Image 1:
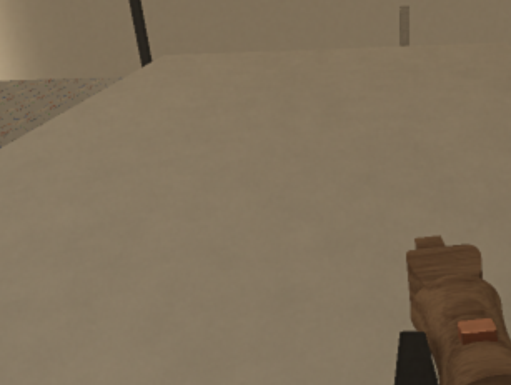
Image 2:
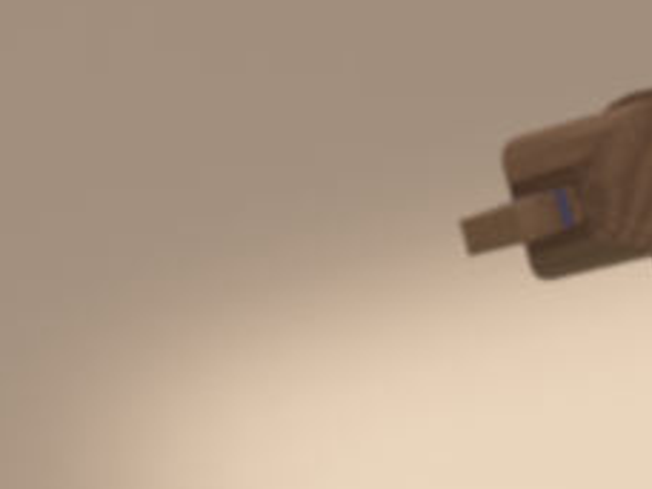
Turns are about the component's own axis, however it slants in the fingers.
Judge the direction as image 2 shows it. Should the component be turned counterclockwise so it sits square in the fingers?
yes
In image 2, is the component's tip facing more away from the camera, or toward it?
toward
